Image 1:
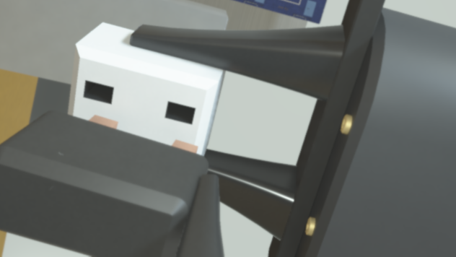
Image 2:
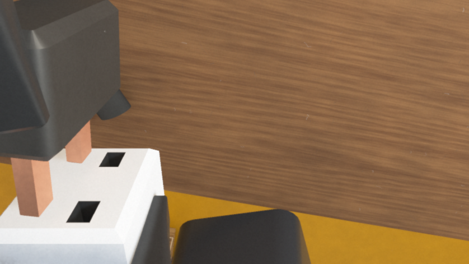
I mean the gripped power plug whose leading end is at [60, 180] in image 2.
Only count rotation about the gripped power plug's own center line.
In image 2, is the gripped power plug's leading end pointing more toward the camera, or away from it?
away
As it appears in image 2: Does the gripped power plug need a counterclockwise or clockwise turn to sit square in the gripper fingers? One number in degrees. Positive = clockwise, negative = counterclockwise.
-16.4
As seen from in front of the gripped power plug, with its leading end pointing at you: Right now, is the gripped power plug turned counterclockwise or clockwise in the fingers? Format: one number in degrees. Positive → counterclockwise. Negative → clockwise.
16.4
